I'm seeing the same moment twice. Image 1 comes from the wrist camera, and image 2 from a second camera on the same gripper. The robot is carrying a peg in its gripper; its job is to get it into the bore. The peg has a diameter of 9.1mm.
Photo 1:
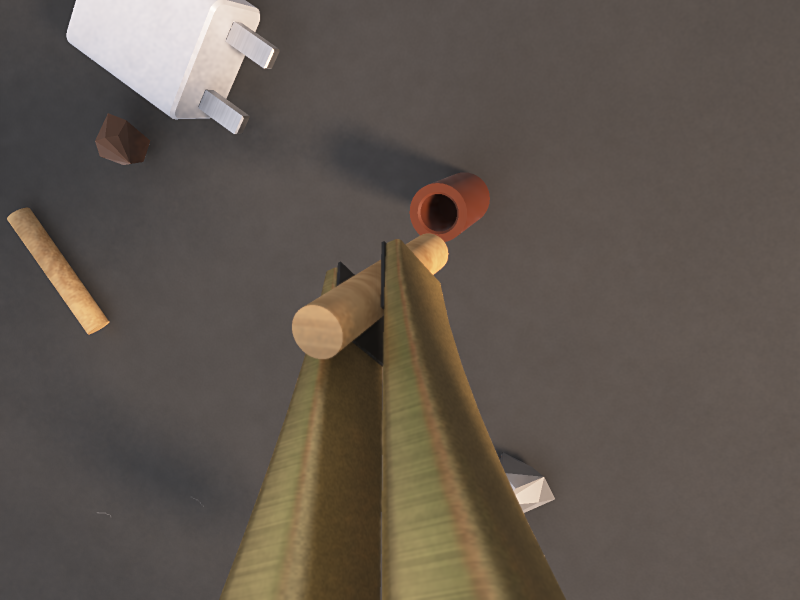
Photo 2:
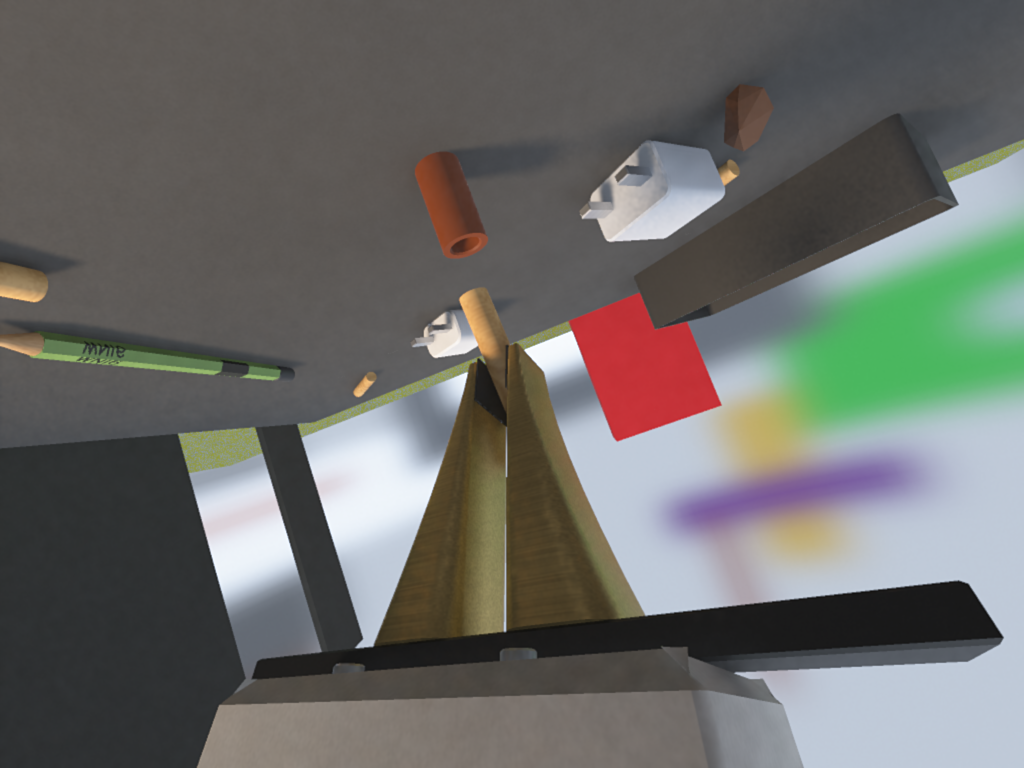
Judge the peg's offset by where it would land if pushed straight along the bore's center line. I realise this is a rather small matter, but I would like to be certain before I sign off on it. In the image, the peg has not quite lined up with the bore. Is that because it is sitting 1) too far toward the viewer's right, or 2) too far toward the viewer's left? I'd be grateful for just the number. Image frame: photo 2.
2

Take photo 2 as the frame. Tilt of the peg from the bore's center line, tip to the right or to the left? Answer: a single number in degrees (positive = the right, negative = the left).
-3

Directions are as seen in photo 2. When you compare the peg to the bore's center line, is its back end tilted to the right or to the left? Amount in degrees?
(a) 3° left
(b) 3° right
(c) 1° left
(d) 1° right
b

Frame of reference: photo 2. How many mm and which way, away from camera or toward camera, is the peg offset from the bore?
6.3 mm toward the camera.

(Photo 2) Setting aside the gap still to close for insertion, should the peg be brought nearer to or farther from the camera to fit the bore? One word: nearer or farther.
farther
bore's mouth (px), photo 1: (437, 213)
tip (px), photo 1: (429, 252)
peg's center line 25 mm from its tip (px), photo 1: (387, 282)
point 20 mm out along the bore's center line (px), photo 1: (414, 226)
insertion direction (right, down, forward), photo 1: [0.34, -0.28, 0.90]
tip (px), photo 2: (473, 295)
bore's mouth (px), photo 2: (465, 246)
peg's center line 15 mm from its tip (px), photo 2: (491, 339)
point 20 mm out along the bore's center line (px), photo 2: (486, 302)
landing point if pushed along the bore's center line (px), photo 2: (453, 241)
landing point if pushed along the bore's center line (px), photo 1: (449, 237)
